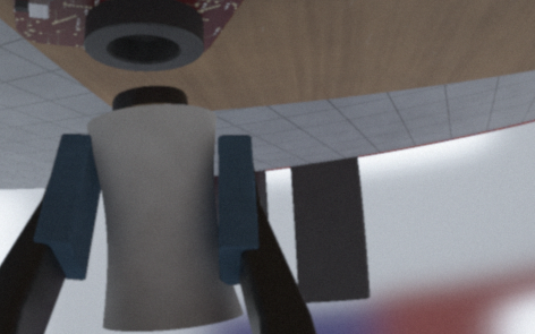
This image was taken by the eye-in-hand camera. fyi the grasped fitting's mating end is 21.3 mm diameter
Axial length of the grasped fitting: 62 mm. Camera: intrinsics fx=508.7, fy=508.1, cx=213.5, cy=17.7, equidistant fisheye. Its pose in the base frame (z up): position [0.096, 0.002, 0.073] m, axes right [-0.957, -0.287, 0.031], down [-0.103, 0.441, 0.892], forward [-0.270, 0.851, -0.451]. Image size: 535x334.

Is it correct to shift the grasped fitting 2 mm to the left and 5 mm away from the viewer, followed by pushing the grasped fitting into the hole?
Not yet. Tilt the grasped fitting's back end 5 degrees to the left, pivoting on its tip. Then make that move, and slide it straight in.

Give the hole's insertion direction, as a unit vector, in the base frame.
[0.00, 0.00, -1.00]

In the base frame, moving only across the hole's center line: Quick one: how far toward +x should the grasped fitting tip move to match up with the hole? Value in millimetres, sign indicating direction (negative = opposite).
1

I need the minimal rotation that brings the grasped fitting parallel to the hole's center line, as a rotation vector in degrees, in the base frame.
[-1, 5, 0]

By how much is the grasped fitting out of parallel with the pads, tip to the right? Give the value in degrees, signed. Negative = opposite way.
-7
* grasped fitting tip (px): (149, 97)
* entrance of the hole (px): (143, 50)
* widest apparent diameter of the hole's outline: 71 px
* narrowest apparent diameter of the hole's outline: 28 px
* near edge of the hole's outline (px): (143, 35)
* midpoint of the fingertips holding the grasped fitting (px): (157, 158)
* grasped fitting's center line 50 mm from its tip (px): (167, 277)
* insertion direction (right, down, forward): [-0.03, -0.89, 0.45]
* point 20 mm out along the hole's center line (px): (142, 113)
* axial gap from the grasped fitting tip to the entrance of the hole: 17 mm
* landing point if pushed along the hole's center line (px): (150, 43)
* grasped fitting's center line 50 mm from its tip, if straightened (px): (149, 278)
